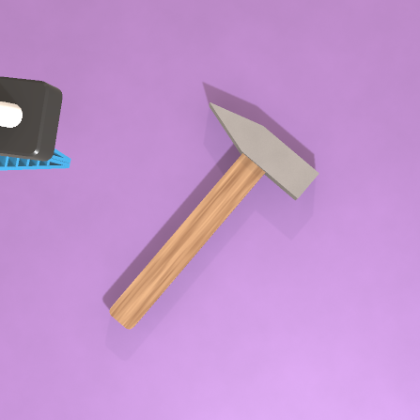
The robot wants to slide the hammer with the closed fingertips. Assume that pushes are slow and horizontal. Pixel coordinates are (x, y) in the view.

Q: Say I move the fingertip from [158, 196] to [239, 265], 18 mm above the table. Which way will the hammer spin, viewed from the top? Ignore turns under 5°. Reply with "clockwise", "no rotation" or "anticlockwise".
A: anticlockwise
